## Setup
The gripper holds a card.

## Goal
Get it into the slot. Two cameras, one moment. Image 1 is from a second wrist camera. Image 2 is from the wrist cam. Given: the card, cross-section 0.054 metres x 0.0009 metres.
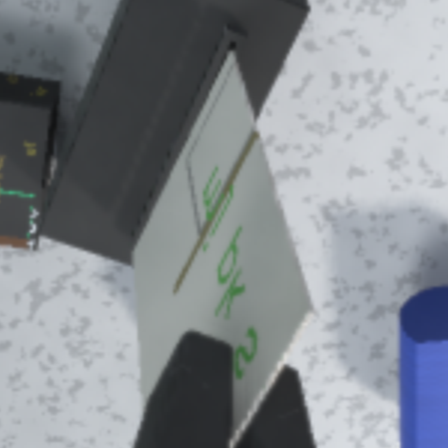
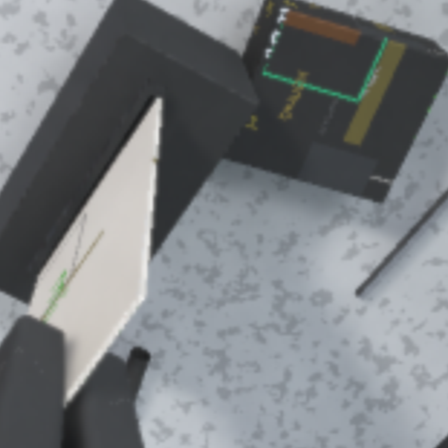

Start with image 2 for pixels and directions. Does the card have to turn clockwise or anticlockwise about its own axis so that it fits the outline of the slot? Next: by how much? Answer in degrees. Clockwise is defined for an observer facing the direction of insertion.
1° anticlockwise

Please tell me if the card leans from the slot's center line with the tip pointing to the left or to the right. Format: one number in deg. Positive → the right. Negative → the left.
5

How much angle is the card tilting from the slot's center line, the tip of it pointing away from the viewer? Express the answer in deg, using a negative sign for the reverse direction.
3

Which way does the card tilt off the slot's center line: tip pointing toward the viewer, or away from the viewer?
away

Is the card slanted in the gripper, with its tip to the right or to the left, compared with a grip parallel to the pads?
right
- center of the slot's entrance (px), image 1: [185, 149]
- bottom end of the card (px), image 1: [180, 157]
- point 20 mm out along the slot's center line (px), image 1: [184, 193]
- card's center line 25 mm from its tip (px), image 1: [190, 219]
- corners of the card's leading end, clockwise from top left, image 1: [227, 56], [230, 58], [138, 248], [135, 247]
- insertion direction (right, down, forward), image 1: [-0.04, -0.46, 0.89]
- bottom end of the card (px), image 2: [97, 191]
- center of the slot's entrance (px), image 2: [93, 190]
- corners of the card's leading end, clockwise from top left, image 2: [155, 101], [158, 103], [45, 273], [42, 271]
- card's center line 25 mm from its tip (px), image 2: [86, 240]
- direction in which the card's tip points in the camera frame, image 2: [0.12, -0.36, 0.92]
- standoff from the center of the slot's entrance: 2.2 mm
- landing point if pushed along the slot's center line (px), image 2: [97, 187]
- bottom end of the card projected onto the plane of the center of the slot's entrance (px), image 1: [180, 153]

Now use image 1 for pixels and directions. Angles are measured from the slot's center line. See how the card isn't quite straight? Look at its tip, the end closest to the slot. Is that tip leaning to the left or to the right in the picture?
Left

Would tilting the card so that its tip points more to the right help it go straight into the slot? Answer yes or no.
yes

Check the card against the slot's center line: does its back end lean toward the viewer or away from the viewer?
away

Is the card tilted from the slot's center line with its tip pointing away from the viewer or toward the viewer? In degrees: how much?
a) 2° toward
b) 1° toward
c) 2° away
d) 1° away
a
